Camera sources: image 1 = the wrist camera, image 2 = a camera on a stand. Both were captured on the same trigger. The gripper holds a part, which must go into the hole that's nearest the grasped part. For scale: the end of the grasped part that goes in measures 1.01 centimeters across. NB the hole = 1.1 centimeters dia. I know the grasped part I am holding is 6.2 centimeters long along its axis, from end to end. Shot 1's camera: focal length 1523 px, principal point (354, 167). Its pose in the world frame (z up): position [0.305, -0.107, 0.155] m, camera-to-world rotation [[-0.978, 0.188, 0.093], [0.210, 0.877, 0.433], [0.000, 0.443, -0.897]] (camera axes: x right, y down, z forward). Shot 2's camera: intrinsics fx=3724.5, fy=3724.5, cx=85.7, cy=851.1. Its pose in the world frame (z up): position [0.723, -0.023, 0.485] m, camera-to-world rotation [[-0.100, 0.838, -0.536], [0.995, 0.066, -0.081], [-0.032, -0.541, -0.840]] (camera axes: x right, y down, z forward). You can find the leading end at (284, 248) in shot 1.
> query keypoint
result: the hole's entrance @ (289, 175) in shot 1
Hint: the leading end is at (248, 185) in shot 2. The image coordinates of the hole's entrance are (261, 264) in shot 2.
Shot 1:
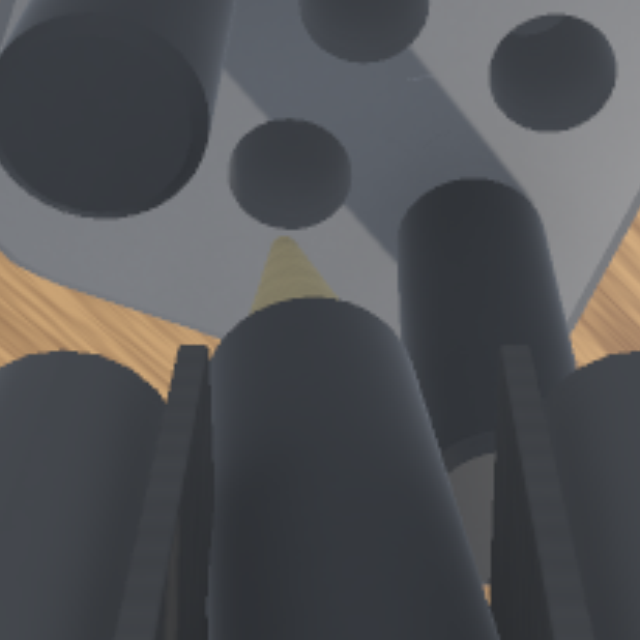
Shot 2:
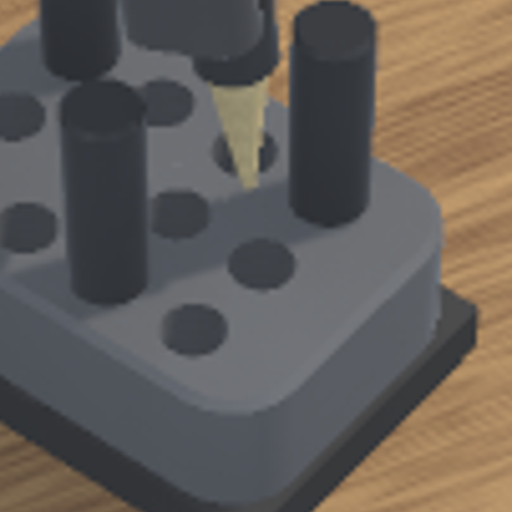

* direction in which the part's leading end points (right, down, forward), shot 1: [-0.11, -0.33, 0.94]

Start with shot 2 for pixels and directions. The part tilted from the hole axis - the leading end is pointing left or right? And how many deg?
right, 5 degrees

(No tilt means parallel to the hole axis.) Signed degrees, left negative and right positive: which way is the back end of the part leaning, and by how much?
-5°
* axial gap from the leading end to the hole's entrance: 17 mm

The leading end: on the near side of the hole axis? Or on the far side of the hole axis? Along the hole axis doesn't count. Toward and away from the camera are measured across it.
far side
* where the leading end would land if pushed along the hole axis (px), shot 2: (248, 260)
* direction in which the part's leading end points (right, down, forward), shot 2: [0.11, 0.65, 0.75]
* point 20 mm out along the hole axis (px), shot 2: (262, 177)
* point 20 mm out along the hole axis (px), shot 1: (280, 291)
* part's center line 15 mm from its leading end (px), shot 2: (241, 108)
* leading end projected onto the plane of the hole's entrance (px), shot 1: (292, 151)

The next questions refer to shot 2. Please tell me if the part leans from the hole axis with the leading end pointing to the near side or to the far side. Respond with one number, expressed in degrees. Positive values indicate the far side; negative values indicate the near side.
-8
